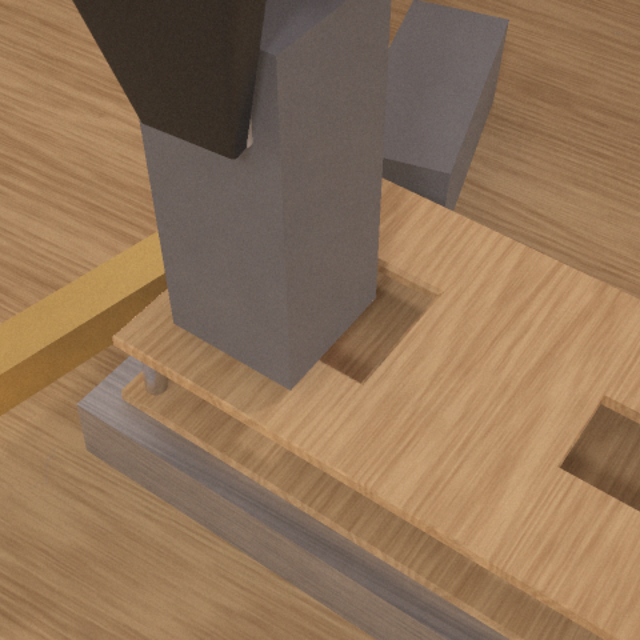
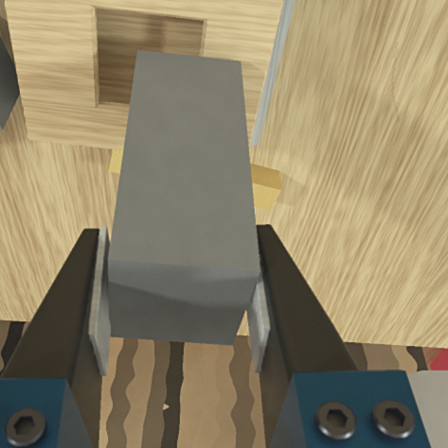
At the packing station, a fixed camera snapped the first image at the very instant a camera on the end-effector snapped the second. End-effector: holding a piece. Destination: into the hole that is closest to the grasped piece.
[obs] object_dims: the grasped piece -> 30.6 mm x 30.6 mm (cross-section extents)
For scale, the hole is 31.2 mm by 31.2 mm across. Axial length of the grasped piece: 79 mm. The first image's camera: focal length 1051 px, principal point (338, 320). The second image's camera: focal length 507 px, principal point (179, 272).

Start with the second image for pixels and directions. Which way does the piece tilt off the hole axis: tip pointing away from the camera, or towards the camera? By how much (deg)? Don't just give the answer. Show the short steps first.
Tip at (184, 100)
50 mm back along its center line: (180, 214)
If it were straight, that would be at (173, 210)
The difference has a component of 3.0 px away from the camera
At about 2.8 px/mm, that's 3.0 / 2.8 = 1.1 mm
Its rear end leans asin(1.1 / 50) = 1° that way, so its tip points towards the camera
=> 1° towards
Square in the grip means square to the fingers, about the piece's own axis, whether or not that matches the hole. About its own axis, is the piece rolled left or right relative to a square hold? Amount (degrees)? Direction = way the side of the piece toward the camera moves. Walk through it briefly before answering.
Across its tip, its midline runs from (135, 95) to (231, 105)
Square in the fingers, that would run from (135, 100) to (232, 100)
So it's rolled about 7° right
=> 7° right
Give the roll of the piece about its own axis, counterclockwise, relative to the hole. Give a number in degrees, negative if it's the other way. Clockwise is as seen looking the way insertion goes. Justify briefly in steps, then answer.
Across its tip, its midline runs from (135, 95) to (231, 105)
Matched to the hole, that would run from (135, 96) to (231, 104)
So it's rolled about 1° clockwise
=> -1
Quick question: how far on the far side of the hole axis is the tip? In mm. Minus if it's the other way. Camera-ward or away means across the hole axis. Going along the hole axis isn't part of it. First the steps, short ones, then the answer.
The second image: tip at (184, 100), hole at (147, 67)
The first image: tip at (275, 310), hole at (340, 302)
Let g be the gap along the axis, d the offset away from the second image's camera, and s the offset to the right in the second image
s ≈ 12.9 mm
In the second image it looks 7.0 mm out along the axis: 0.5 g + 0.87 d - 0.07 s = 7.0
In the first image it looks -13.6 mm across the axis (right is positive): -0.82 d - 0.57 s = -13.6
Solving: g = 2.6 mm, d = 7.6 mm
=> 7.6
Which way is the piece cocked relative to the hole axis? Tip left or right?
Left
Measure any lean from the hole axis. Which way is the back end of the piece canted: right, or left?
It's canted right.
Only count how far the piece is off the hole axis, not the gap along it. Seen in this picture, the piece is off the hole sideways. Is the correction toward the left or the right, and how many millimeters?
Toward the left, 12.9 mm
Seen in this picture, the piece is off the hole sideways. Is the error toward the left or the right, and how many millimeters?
Toward the right, 12.9 mm
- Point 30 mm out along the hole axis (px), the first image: (348, 198)
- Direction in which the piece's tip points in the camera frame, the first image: [-0.01, 0.66, 0.75]
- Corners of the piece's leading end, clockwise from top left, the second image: (137, 49), (240, 61), (223, 143), (134, 135)
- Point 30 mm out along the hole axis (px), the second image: (135, 124)
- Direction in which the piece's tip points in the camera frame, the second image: [0.02, -0.79, 0.61]
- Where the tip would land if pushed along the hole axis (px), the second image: (184, 96)
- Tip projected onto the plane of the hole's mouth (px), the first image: (275, 318)
